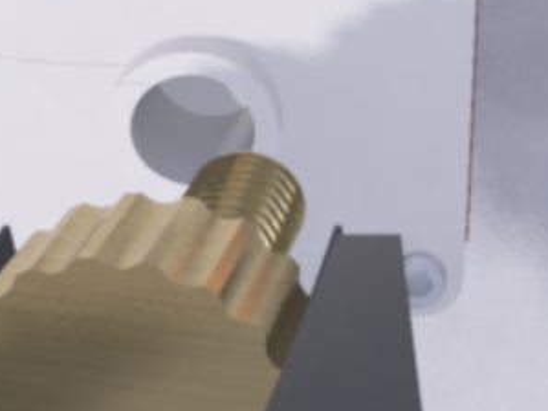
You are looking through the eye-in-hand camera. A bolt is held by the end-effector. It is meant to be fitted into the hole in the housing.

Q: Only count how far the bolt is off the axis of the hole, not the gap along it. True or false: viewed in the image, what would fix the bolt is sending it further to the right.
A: False
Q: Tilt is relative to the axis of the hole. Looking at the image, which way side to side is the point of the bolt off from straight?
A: Right
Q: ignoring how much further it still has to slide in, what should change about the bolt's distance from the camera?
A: make it farther
